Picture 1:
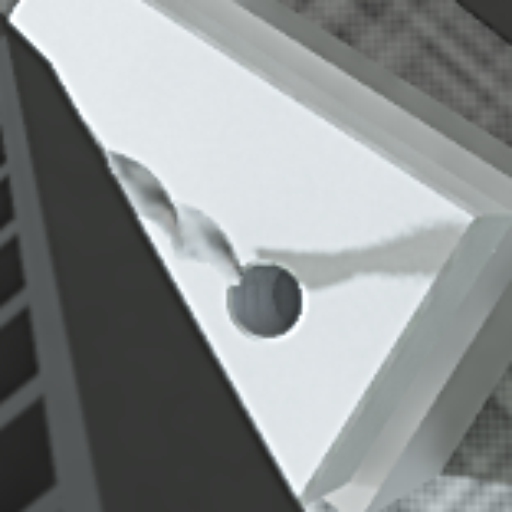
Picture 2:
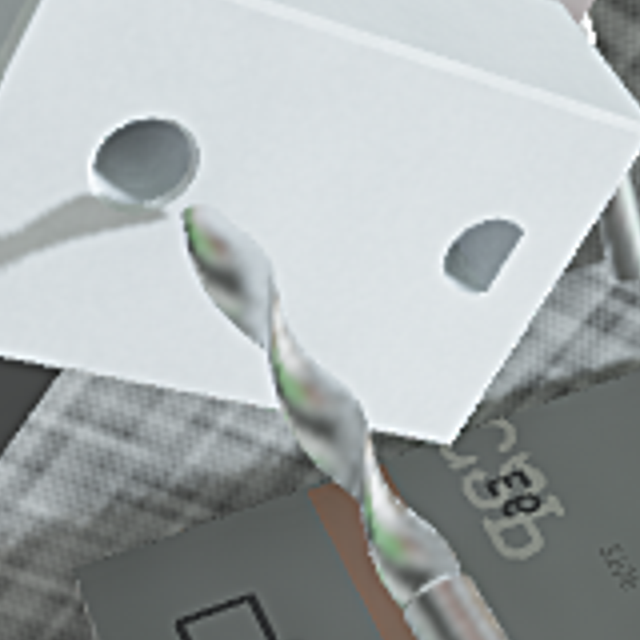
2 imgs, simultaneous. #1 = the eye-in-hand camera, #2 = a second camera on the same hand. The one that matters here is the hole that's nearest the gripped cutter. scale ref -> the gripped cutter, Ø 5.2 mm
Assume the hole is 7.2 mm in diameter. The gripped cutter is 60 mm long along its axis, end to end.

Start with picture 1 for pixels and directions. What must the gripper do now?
Swing the gripped cutter's rear end 21 deg toward the bottom of the picture and 7 deg to the near side, pivoting on its leading end. Move the gripped cutter 3.8 mm toward the bottom of the picture and 2.5 mm to the near side. Then guide it straight in.
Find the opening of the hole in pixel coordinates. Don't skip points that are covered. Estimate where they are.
(266, 300)
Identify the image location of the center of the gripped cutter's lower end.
(228, 264)
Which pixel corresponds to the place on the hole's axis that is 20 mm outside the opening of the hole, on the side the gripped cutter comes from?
(202, 309)
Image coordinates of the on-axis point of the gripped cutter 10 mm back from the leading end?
(182, 230)
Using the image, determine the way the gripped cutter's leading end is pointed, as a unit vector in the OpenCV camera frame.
[0.51, 0.46, 0.73]
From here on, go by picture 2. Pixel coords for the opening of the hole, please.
(144, 165)
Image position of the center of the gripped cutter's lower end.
(202, 217)
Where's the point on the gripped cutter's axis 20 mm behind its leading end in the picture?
(339, 440)
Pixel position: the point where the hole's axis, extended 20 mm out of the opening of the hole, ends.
(235, 340)
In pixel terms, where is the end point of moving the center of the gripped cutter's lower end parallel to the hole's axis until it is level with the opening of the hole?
(189, 194)
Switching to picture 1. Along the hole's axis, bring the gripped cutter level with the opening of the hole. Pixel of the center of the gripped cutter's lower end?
(236, 264)
